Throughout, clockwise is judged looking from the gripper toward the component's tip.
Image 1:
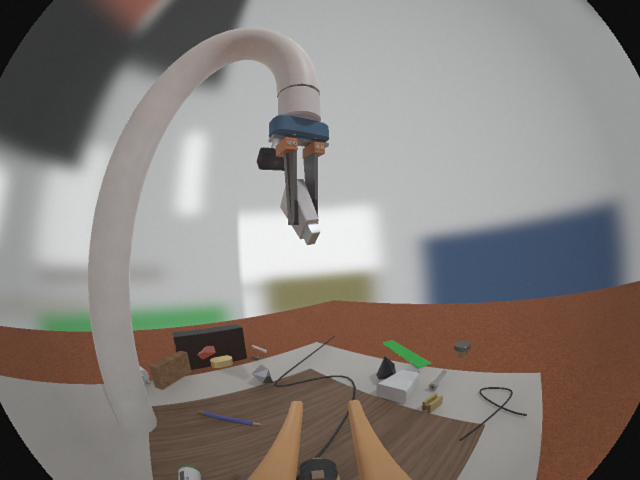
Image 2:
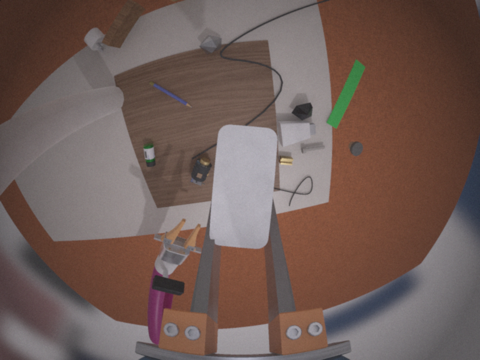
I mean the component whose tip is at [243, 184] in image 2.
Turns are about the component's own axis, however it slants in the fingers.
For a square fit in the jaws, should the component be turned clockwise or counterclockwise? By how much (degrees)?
5° counterclockwise
